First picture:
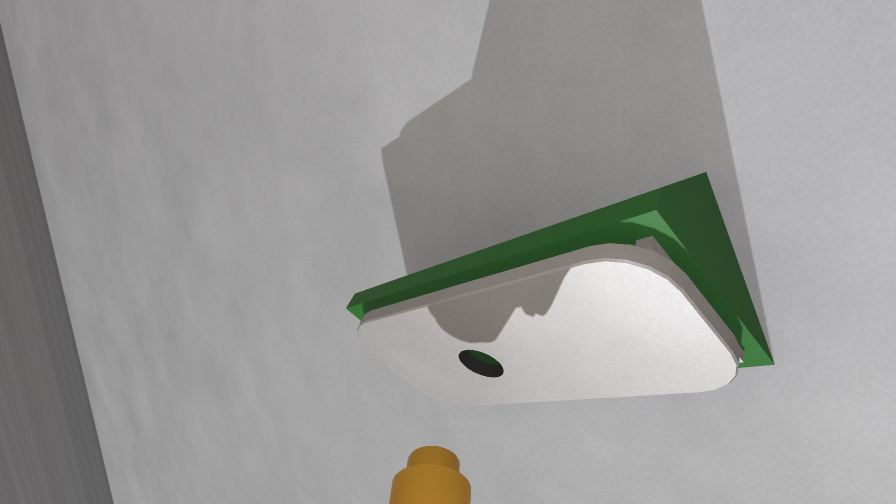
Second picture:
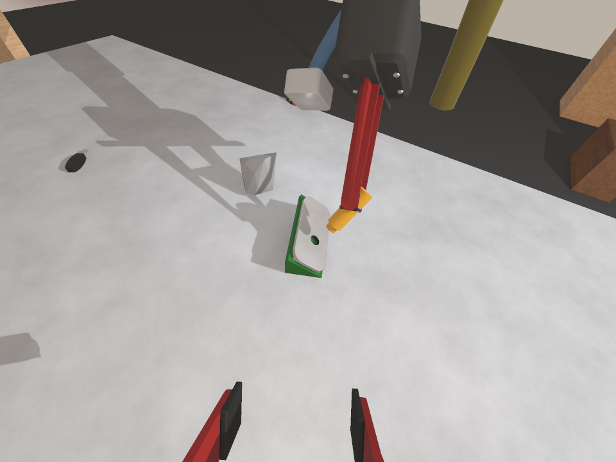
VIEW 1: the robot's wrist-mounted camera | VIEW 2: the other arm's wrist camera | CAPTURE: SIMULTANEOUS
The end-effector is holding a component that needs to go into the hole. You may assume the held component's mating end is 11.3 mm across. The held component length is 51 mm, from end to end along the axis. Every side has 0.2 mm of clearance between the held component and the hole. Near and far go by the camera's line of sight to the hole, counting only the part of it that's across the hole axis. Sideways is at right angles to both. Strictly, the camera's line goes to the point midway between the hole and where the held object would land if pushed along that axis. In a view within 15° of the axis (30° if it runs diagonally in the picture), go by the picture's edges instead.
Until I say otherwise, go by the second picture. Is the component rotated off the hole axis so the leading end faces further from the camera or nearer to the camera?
nearer
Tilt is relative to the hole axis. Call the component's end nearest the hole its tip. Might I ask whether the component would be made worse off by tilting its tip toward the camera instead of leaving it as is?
Yes
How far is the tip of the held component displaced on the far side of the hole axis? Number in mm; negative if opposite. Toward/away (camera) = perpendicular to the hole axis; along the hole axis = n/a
-1.4
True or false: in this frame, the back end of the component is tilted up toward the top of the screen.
True
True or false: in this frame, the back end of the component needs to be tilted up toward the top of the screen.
False
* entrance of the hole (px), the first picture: (480, 363)
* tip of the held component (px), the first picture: (433, 460)
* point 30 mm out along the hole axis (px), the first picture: (433, 482)
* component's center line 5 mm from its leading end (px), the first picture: (431, 482)
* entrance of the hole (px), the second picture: (314, 240)
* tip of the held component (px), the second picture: (330, 229)
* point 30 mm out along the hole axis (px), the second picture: (334, 227)
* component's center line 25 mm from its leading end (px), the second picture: (347, 211)
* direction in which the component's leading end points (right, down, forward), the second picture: [-0.64, 0.69, 0.33]
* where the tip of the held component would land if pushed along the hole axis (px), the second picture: (313, 240)
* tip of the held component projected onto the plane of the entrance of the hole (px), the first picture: (475, 360)
